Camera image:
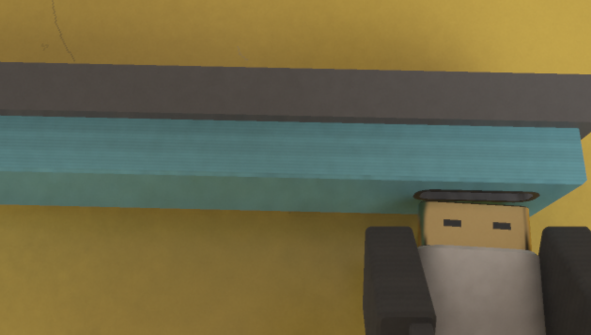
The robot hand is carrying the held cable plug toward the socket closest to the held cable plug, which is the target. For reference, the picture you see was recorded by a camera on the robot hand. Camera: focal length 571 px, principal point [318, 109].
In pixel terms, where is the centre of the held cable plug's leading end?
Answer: [472, 206]

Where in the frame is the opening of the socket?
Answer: [475, 196]

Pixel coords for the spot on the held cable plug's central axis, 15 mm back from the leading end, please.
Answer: [475, 293]

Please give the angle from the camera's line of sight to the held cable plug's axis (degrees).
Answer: 77 degrees

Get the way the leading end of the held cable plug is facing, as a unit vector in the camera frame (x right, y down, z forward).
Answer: [0.06, -0.93, 0.37]

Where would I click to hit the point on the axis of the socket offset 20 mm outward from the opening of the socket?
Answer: [485, 315]

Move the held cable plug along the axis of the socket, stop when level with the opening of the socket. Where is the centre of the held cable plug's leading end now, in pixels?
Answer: [471, 198]

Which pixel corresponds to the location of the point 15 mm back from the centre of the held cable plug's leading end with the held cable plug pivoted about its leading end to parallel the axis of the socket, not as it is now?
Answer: [479, 293]

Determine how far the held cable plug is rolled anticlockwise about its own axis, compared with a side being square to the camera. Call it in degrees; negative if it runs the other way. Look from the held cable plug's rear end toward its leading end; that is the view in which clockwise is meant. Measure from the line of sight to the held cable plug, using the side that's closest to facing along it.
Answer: -14

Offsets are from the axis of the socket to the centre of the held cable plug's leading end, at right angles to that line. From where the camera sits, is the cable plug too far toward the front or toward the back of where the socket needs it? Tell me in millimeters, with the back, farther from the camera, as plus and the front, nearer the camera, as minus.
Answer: +1.5 mm

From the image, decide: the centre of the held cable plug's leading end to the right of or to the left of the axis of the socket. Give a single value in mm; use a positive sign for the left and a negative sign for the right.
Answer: 0.7

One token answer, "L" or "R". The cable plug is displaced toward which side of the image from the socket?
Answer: L

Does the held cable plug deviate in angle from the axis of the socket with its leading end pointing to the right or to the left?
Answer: Right
